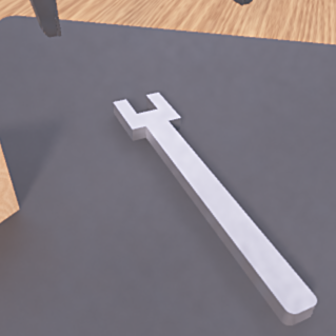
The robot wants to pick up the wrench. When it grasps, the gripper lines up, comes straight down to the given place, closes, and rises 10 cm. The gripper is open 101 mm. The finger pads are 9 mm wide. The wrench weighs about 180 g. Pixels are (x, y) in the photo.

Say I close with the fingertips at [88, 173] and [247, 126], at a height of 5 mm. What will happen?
It's held firmly, and lifts cleanly.
